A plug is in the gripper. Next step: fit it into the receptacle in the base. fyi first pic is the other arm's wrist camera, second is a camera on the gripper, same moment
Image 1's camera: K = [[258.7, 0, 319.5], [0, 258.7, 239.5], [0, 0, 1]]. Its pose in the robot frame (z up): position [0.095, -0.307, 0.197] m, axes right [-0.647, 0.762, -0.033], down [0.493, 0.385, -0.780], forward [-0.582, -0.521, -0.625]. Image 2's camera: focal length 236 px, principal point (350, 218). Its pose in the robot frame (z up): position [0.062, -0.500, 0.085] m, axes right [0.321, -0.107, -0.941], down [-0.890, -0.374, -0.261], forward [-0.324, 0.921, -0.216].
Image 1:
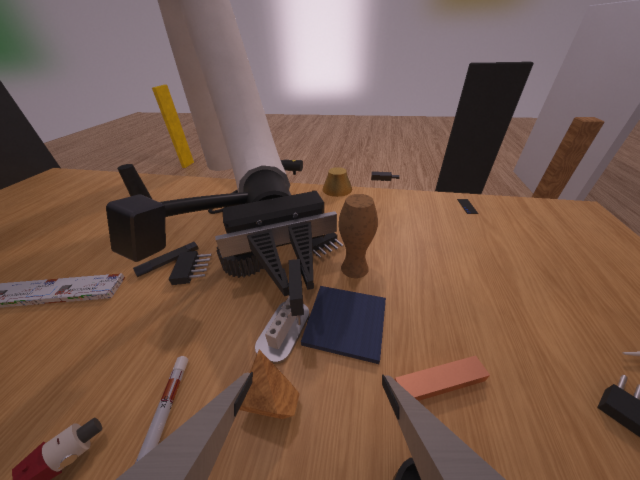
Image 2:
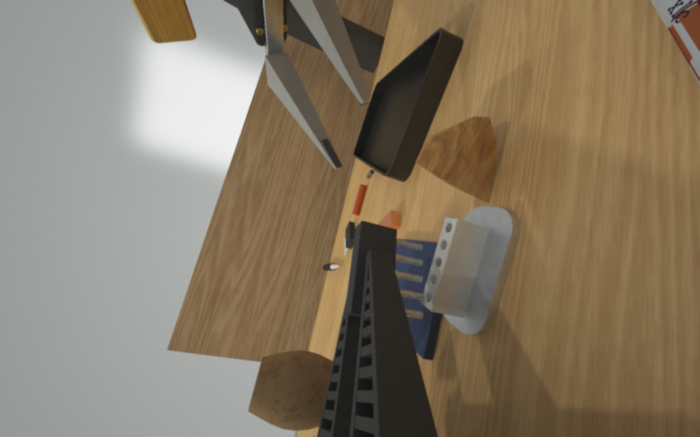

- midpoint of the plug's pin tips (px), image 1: (298, 306)
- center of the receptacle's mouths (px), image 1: (283, 314)
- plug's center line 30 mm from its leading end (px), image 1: (295, 281)
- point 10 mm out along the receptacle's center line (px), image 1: (281, 306)
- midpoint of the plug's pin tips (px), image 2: (420, 279)
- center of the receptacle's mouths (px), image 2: (438, 262)
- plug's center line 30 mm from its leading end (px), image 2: (362, 266)
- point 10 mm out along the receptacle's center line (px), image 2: (418, 257)
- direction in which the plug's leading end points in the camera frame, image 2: [0.95, 0.24, 0.21]
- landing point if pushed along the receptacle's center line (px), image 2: (421, 279)
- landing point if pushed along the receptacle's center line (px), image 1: (298, 307)

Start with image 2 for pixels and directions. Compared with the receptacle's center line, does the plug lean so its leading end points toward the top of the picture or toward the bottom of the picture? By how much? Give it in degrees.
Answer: up, 1°

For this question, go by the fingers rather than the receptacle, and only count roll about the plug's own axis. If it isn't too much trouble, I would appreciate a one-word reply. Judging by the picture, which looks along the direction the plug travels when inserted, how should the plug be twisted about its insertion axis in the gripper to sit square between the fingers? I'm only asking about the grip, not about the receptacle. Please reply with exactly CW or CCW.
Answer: CCW

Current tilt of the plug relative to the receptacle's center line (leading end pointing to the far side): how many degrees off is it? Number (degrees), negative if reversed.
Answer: 0

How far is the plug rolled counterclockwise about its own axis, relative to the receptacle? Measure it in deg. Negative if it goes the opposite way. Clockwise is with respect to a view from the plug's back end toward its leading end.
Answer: 28

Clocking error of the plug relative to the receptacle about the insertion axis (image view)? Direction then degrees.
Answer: CCW 28 deg

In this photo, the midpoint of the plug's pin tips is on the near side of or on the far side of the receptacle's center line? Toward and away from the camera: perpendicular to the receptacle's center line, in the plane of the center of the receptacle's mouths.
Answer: far side

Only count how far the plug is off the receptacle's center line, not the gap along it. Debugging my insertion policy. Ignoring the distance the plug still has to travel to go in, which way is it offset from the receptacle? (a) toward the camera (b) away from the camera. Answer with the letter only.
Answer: b

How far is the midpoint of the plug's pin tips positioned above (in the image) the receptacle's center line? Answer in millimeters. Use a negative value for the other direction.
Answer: -9.4

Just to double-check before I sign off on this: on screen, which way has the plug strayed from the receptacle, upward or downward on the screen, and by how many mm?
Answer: Downward, 9.4 mm

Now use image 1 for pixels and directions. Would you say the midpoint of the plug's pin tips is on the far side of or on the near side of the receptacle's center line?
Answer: far side

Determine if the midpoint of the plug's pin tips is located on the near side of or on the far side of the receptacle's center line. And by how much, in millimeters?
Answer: far side, 4.1 mm
